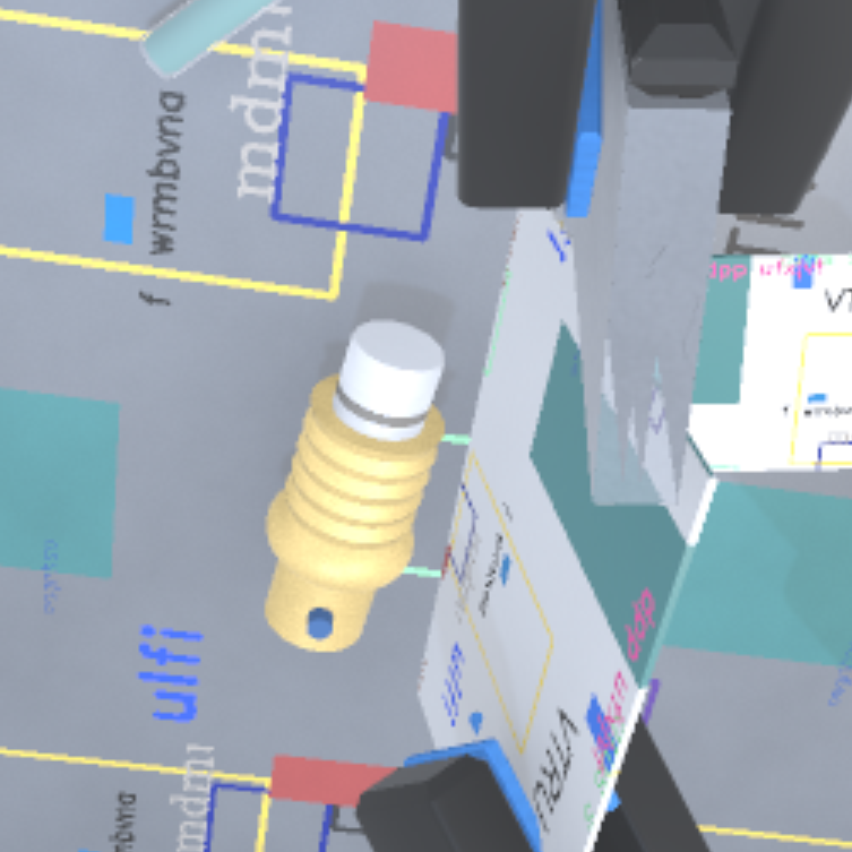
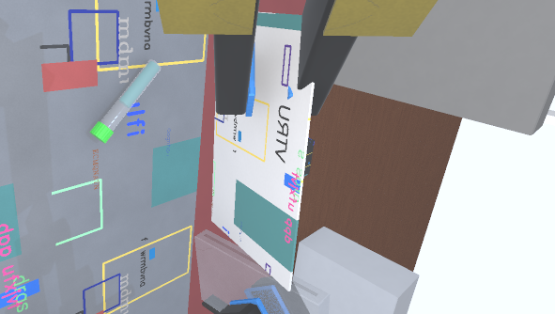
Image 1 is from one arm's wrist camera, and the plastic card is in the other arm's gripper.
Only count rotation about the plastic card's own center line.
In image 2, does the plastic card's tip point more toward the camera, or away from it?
Away
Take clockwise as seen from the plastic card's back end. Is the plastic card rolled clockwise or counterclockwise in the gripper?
Counterclockwise
